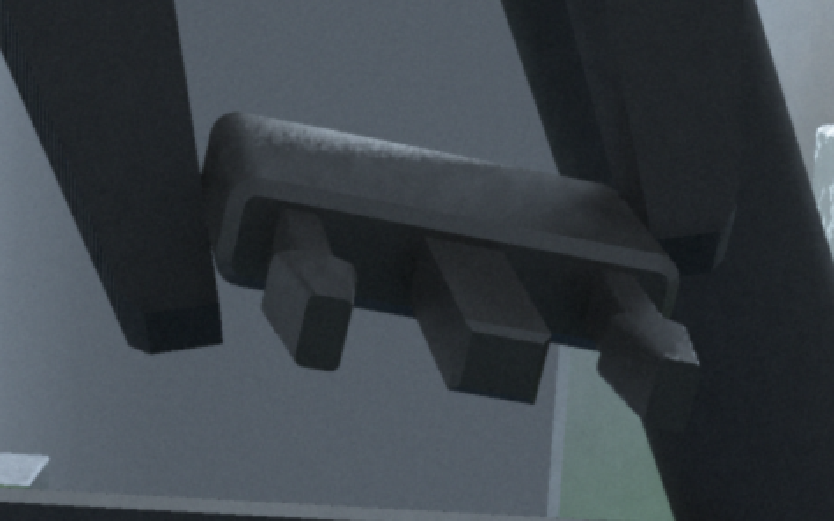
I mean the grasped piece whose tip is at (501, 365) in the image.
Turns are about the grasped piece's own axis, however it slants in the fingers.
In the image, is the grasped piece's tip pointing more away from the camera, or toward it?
Toward

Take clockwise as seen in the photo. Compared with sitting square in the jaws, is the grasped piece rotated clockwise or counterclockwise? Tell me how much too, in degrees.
19 degrees clockwise

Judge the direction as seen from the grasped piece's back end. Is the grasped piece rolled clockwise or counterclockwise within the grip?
Counterclockwise
